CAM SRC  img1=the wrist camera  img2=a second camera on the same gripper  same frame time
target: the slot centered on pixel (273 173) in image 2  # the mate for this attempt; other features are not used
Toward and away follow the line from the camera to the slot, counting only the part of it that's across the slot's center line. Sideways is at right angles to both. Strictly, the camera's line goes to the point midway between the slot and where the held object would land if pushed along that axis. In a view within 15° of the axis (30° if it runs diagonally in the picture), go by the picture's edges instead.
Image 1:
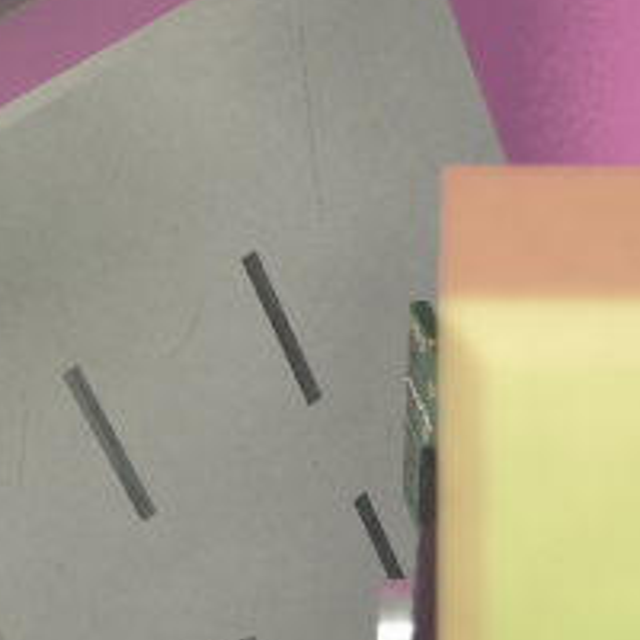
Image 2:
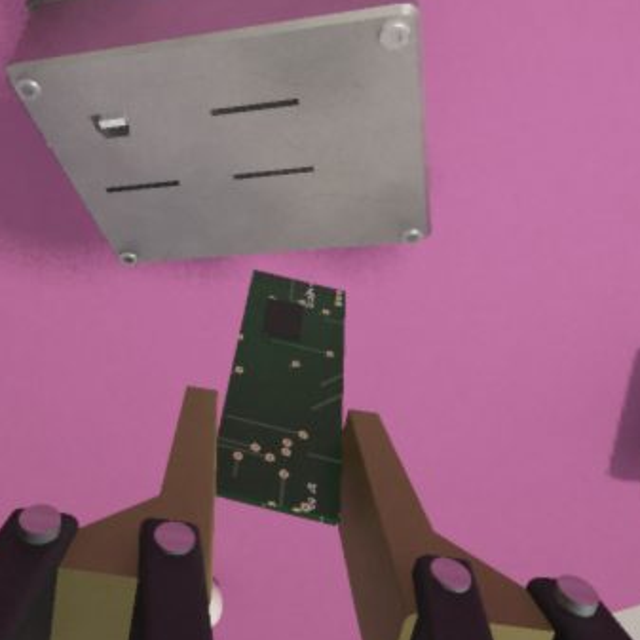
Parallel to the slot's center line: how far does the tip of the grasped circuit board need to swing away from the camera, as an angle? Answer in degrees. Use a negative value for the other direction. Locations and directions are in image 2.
-20
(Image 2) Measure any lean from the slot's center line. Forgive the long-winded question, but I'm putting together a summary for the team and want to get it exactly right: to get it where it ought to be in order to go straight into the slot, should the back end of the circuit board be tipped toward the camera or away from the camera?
Away
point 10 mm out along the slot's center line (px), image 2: [270, 203]
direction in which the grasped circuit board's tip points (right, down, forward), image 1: [-0.25, -0.41, 0.88]
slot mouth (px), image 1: [282, 330]
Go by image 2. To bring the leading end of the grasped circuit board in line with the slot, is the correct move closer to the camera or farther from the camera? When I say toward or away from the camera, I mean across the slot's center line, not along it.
farther
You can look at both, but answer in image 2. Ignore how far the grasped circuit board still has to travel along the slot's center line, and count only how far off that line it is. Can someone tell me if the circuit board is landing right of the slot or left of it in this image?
It's landing right of it.
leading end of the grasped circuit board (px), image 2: [298, 282]
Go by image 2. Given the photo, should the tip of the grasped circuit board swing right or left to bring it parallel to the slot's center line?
left
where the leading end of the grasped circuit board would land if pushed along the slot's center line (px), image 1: [236, 284]
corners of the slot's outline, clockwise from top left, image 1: [240, 259], [255, 249], [322, 397], [309, 406]
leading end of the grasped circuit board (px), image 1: [414, 400]
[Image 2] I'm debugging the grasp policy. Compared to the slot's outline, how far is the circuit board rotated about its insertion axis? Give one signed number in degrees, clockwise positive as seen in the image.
22°
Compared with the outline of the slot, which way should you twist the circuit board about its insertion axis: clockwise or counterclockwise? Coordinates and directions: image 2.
Twist it counterclockwise.
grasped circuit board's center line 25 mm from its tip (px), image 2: [289, 360]
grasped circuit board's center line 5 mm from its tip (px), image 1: [426, 428]
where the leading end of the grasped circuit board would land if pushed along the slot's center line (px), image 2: [302, 162]
